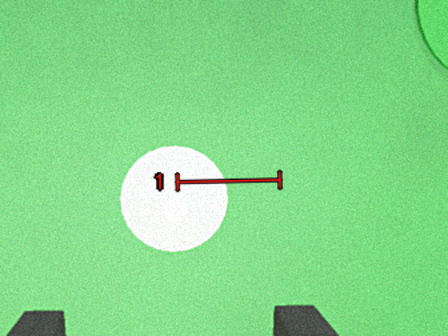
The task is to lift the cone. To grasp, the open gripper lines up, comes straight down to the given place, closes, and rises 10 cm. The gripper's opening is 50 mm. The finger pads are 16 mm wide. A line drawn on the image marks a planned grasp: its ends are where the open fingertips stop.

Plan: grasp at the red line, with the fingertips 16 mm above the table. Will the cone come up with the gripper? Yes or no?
No
